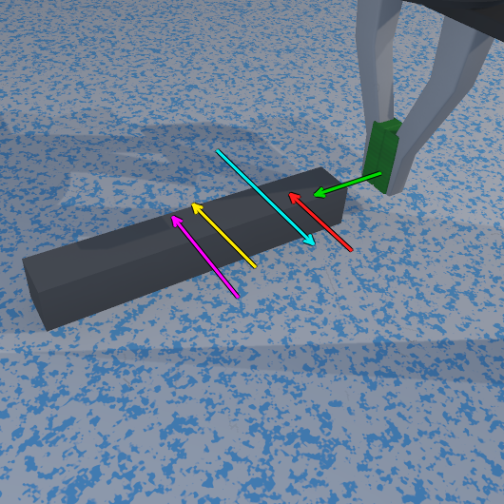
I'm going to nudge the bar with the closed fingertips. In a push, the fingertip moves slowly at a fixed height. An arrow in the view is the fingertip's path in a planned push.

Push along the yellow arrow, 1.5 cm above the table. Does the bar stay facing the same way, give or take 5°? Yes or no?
No
